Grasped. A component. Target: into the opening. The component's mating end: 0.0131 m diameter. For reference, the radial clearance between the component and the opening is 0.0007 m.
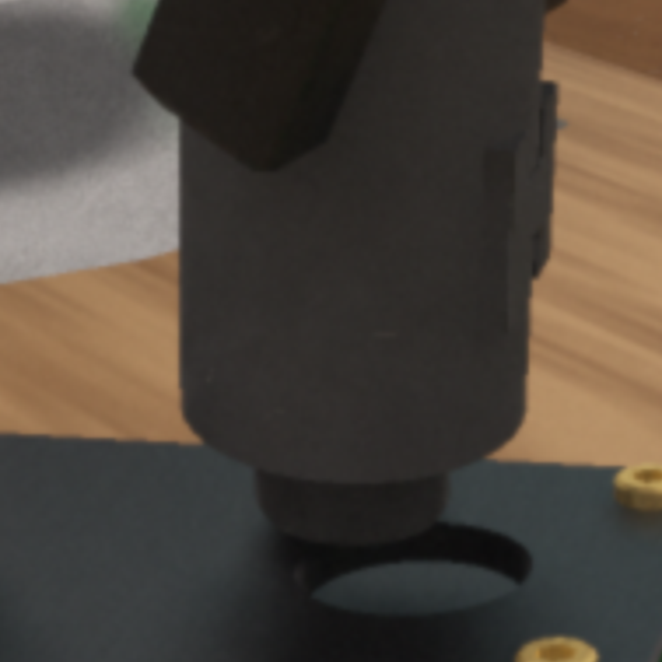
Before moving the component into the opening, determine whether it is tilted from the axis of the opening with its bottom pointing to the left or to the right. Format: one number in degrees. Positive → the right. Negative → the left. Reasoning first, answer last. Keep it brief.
Bottom at (351, 500)
30 mm back along its center line: (360, 83)
If it were straight, that would be at (329, 67)
The difference has a component of 30.4 px to the right
At about 15.75 px/mm, that's 30.4 / 15.75 = 1.9 mm
Its tail end leans asin(1.9 / 30) = 4° that way, so its bottom points to the left
=> -4
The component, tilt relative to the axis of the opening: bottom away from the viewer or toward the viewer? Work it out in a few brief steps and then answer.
If it were straight, the component would be seen about 68° from end-on
It's seen about 62° from end-on
Its tail end leans 68 - 62 = 6° toward the viewer, so its bottom points away from the viewer
=> away
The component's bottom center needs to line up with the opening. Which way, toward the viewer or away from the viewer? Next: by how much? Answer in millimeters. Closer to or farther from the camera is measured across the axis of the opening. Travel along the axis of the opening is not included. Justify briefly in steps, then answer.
Bottom at (351, 500), opening at (414, 566)
Gap along the axis ≈ 1.0 mm
Pushed straight in, it lands at (352, 514)
Its miss has a component of 55.5 px away from the viewer
Scale that way ≈ 5.76 px/mm
Offset = 55.5 / 5.76 = 9.6 mm
=> 9.6 mm toward
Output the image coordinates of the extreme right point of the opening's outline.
(525, 561)
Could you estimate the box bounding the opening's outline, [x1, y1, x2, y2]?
[302, 524, 525, 612]
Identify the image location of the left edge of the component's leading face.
(258, 500)
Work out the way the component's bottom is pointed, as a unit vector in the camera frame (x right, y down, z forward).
[-0.06, 0.89, 0.45]
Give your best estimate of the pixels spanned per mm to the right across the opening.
15.5
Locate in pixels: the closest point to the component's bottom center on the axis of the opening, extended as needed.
(413, 553)
